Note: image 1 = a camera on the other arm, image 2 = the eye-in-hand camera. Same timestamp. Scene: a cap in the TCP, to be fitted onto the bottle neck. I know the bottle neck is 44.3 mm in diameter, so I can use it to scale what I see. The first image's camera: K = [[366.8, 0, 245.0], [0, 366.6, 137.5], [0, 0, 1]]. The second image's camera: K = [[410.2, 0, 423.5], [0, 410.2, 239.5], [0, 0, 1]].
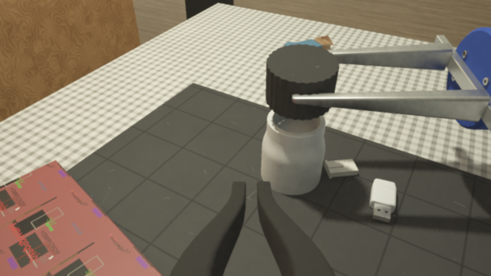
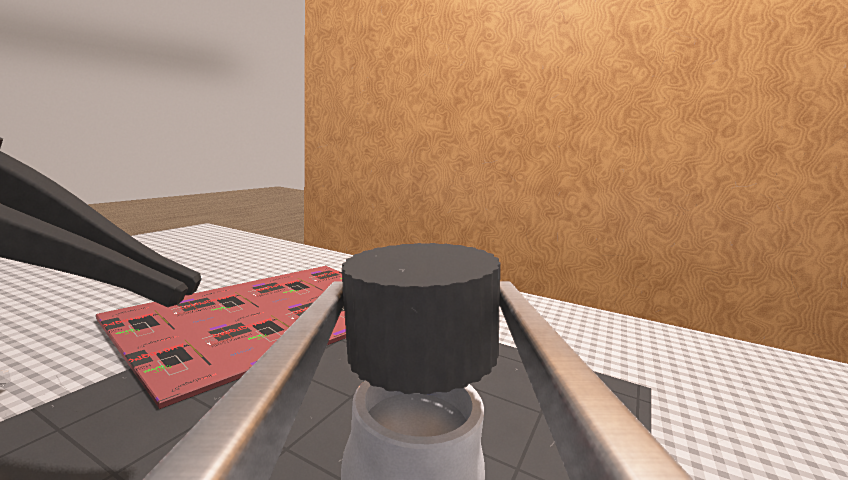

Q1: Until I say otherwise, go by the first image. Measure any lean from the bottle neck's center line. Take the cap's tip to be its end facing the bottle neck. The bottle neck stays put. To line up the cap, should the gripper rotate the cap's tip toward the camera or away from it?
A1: Rotate the tip 6° toward the camera.

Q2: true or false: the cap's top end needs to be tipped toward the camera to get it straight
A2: false
